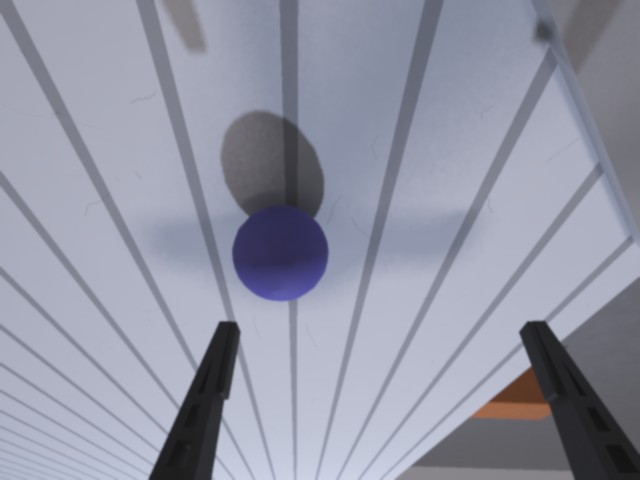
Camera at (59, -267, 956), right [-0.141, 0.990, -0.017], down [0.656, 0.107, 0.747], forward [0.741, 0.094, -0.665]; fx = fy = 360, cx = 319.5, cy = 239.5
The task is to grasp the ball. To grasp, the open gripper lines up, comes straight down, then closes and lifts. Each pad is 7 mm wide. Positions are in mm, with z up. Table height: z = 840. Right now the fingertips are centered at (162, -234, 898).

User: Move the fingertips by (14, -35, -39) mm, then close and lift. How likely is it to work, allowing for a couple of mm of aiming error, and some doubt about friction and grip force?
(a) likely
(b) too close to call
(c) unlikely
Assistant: a

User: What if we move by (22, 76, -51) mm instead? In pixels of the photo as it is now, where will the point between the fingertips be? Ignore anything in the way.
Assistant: (510, 264)

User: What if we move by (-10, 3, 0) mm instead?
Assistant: (395, 310)

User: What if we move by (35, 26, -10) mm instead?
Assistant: (415, 349)

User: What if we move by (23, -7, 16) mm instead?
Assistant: (345, 398)

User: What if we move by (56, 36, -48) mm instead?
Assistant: (408, 301)

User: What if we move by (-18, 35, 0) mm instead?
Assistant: (508, 306)

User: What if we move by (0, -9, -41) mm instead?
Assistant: (348, 230)
